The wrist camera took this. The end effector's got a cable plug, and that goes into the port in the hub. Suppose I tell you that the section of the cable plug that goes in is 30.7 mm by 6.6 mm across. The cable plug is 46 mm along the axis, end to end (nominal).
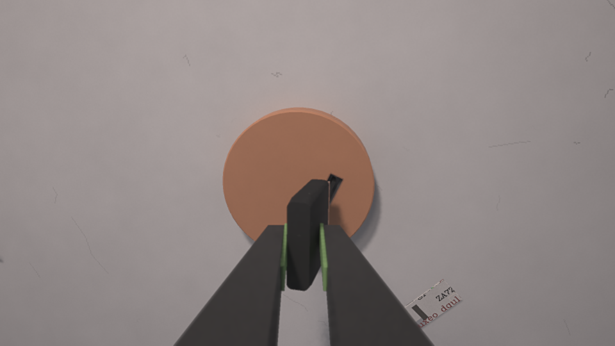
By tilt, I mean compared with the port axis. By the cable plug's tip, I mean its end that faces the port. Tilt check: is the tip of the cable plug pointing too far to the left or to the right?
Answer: right
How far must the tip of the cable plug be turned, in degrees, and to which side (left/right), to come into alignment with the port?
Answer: 9 degrees, left
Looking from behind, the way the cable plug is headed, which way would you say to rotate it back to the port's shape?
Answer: Clockwise.
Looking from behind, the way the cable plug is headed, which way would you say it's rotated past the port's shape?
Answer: Counterclockwise.
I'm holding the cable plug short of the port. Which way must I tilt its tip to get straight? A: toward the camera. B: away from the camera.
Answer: A
